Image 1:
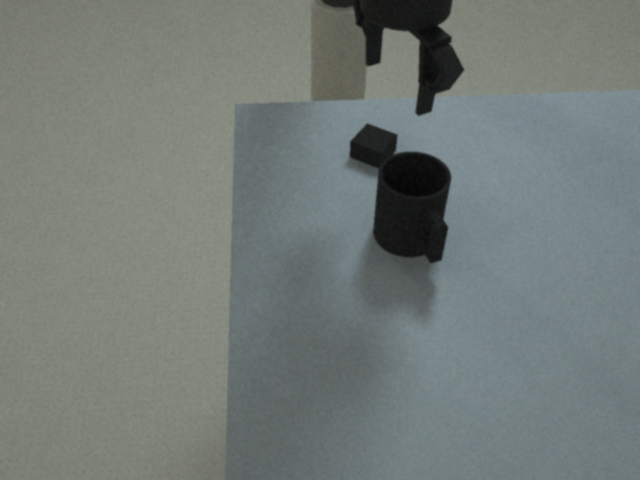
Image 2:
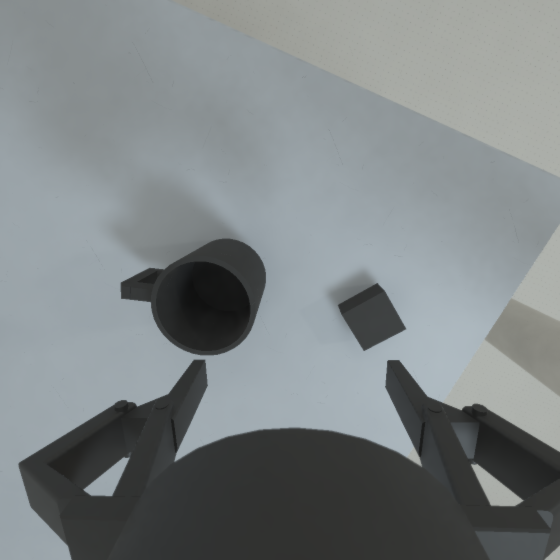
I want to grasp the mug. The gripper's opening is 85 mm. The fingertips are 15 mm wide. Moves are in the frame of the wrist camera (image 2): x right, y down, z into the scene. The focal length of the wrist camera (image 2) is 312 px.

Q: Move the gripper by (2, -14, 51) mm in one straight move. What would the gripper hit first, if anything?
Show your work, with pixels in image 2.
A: Path of the gripper's tip: (295, 373) to (294, 327)
Height above the table: 139 mm to 86 mm
Nothing is in the way.
Answer: Nothing

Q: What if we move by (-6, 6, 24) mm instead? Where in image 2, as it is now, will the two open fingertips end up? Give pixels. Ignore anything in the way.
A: (206, 370) and (360, 371)

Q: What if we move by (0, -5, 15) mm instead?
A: (213, 354) and (376, 355)

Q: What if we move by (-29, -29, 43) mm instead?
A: (176, 305) and (314, 305)

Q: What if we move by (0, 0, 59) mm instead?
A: (227, 346) and (355, 346)

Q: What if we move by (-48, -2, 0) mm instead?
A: (107, 369) and (284, 370)

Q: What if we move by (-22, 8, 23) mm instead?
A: (177, 375) and (331, 376)

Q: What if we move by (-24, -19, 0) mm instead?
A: (156, 333) and (334, 333)

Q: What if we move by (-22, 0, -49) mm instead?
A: (103, 417) and (369, 421)
